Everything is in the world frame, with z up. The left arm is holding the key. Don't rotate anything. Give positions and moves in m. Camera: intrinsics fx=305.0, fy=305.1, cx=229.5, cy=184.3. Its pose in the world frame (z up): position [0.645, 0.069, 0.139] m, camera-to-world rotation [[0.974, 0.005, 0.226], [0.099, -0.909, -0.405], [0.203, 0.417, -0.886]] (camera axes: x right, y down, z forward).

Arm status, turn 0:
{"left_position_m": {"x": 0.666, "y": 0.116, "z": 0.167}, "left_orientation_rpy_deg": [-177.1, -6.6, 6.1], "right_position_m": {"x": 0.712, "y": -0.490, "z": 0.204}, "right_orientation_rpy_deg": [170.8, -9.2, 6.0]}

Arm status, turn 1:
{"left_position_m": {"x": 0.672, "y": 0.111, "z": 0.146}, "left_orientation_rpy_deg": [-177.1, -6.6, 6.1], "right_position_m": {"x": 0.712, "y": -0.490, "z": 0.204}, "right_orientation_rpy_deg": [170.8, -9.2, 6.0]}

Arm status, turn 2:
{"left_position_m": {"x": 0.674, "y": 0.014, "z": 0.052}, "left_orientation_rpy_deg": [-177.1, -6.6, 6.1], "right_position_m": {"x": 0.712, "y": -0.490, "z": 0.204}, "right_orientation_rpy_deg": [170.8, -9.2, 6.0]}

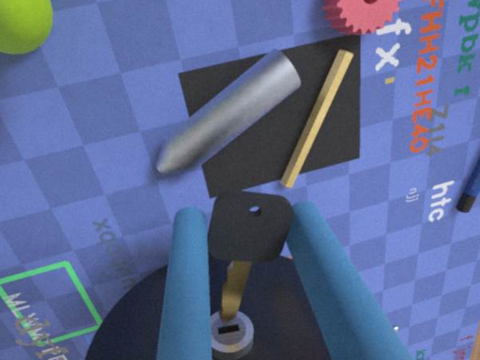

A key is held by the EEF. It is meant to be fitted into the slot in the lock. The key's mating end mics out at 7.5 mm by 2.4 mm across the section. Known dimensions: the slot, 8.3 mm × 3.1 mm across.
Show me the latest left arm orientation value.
[-177.1, -6.6, 6.1]
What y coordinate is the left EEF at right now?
0.014
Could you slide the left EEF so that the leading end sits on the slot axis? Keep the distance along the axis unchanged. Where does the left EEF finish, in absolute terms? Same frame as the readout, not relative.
{"x": 0.675, "y": 0.014, "z": 0.056}
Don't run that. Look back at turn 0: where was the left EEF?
{"x": 0.666, "y": 0.116, "z": 0.167}
